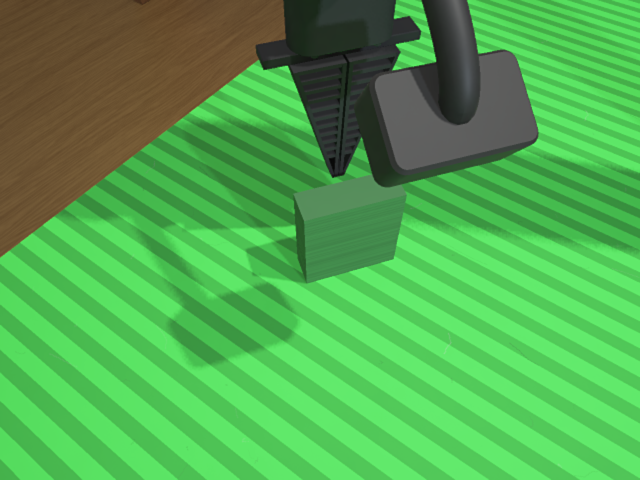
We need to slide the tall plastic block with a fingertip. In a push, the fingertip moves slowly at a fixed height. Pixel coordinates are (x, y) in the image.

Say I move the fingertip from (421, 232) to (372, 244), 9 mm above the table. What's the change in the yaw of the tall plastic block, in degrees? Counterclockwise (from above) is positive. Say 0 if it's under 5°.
0
